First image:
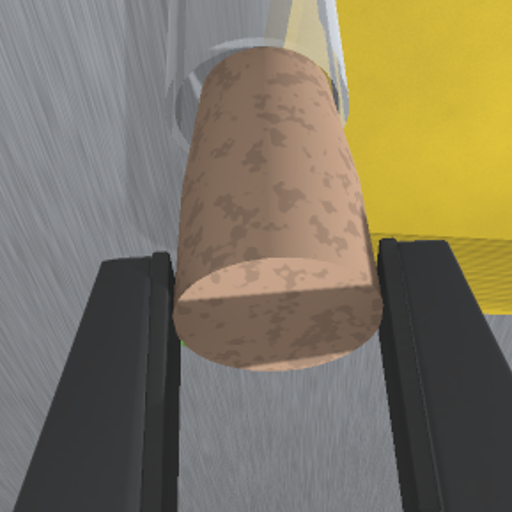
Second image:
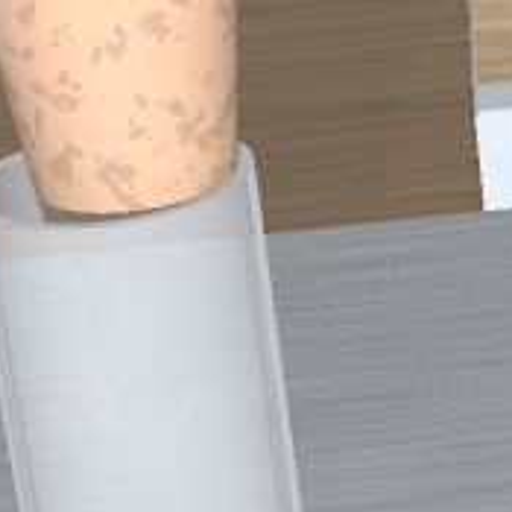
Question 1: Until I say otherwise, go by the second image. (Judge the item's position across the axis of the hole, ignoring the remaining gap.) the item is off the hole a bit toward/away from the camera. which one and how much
toward, 1.4 mm
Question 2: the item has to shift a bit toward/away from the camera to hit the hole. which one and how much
away, 1.4 mm
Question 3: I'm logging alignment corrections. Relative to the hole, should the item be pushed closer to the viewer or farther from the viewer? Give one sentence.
It should be pushed farther from the viewer.
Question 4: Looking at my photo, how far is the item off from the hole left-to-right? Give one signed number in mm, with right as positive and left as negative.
+2.3 mm
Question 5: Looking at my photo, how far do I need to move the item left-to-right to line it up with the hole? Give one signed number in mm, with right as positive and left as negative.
-2.3 mm
